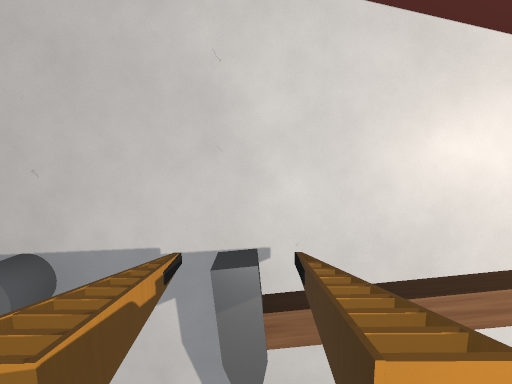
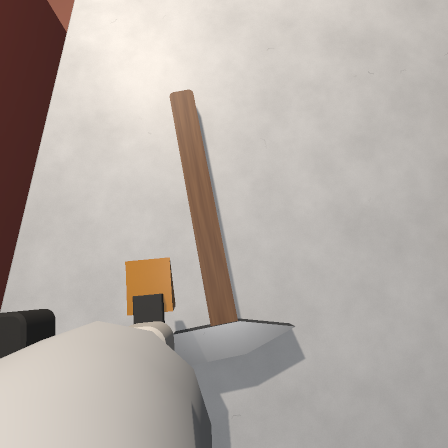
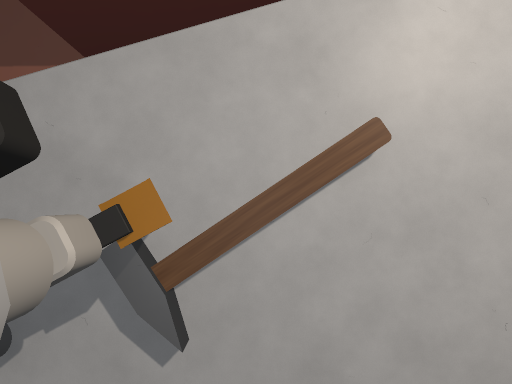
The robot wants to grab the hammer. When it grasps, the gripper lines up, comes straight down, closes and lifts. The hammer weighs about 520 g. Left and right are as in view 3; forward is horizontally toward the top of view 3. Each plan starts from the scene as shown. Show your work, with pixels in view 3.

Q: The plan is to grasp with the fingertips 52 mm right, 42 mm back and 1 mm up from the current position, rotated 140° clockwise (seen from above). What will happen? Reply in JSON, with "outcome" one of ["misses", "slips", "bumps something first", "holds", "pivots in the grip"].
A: Open fingertips: [164, 328] and [194, 252]
Their height above the table: 17 mm
Way in: a finger hits the hammer at [164, 334].
Answer: {"outcome": "bumps something first"}

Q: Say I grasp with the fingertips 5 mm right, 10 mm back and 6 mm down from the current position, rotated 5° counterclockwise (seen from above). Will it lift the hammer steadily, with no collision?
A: Open fingertips: [93, 273] and [159, 229]
Their height above the table: 10 mm
Way in: clear.
The fingers overlap it by 17 mm from their tips.
Width at the pads: 26 mm
Once gripped, the pads press on it head-on.
Weight: about 520 g
Center of mass: [161, 272], 35 mm horizontally from the middle of where it's gripped
The pads can hold that.
Answer: Yes
